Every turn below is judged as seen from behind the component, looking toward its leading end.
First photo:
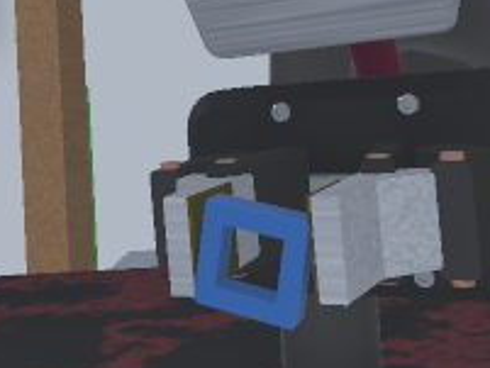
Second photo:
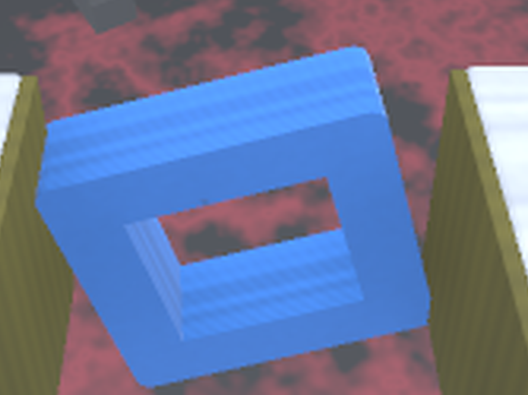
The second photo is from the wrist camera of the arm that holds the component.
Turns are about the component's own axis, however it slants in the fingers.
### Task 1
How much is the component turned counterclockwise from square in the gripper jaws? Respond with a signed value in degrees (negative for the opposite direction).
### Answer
14
